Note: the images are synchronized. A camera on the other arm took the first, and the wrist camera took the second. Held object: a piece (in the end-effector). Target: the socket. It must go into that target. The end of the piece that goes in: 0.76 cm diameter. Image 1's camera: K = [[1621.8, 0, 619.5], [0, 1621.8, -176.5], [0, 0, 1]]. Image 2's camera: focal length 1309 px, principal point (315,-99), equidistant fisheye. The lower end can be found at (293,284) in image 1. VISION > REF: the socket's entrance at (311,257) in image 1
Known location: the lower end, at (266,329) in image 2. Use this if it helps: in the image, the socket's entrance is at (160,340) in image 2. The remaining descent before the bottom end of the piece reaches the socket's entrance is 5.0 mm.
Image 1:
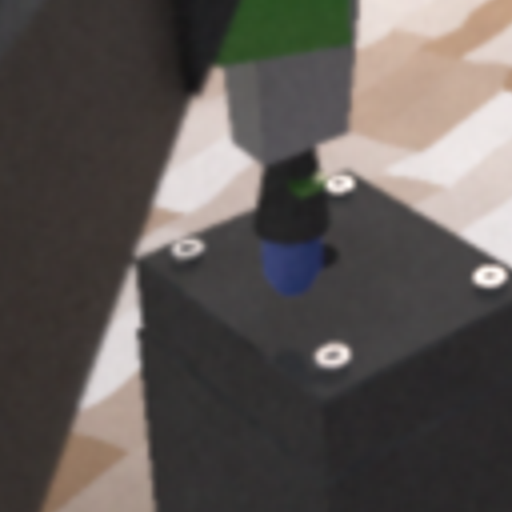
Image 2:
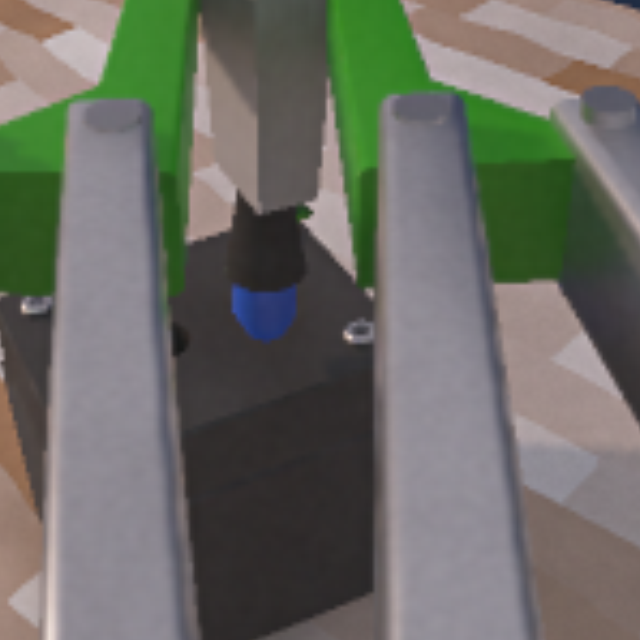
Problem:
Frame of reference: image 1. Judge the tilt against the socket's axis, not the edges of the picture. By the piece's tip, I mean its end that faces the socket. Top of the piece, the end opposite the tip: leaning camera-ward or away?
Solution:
Camera-ward

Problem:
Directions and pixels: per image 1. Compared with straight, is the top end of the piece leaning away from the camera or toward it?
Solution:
Toward
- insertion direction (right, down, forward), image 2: [0.04, 0.93, 0.36]
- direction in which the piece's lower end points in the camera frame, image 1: [-0.05, 0.94, 0.32]
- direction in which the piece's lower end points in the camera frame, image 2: [-0.01, 0.95, 0.32]
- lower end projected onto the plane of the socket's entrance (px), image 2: (268,358)

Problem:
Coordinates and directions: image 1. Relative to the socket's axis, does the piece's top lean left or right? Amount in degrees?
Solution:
2 degrees right

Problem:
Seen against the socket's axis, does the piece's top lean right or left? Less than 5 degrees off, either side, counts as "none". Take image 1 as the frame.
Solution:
none
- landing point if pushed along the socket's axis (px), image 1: (295,317)
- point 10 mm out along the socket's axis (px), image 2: (152,280)

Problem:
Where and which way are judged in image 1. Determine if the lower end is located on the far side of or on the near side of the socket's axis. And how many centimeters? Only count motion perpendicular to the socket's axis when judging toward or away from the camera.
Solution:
1.45 cm to the near side

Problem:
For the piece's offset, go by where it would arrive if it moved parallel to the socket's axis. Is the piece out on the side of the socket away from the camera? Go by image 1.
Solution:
No

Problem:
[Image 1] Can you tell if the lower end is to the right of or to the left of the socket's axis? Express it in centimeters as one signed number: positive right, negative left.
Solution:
-0.27
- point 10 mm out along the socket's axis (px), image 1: (307,194)
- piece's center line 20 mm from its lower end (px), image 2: (264,194)

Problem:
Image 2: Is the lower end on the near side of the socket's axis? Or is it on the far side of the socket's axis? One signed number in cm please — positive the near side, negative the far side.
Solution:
0.58
